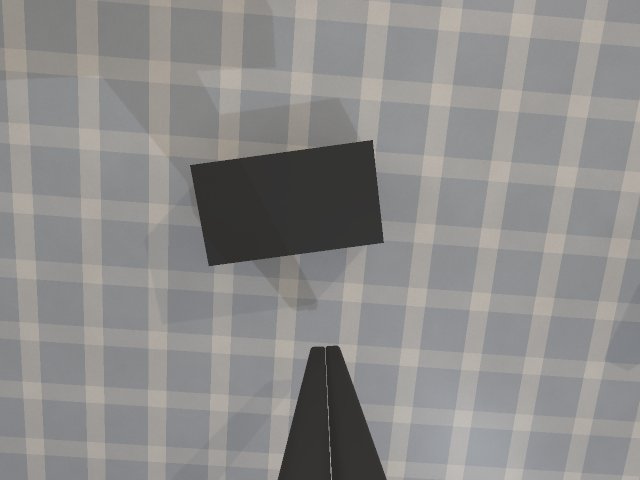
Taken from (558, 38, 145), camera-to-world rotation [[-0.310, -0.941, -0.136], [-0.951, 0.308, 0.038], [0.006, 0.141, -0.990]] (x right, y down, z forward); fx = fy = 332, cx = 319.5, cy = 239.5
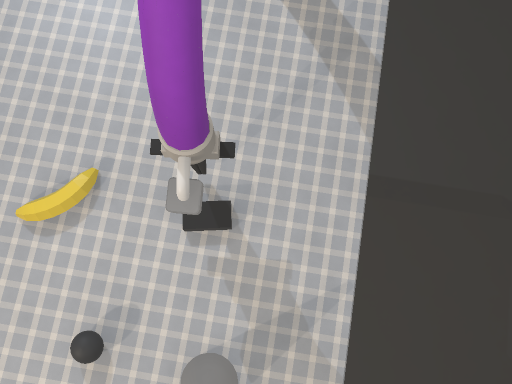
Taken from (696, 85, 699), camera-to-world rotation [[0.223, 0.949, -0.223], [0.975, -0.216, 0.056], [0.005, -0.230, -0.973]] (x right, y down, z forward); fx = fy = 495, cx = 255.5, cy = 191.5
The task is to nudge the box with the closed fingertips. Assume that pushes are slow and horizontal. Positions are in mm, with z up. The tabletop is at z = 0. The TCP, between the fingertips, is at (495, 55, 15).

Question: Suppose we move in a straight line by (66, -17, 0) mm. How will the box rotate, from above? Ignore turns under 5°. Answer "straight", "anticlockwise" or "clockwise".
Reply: anticlockwise
